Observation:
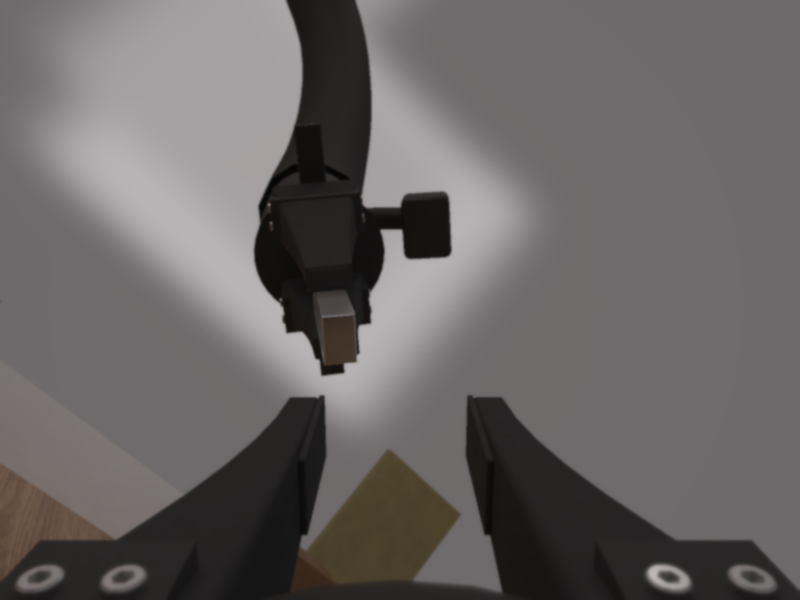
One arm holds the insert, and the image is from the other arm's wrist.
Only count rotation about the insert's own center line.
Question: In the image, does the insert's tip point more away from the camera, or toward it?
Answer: toward
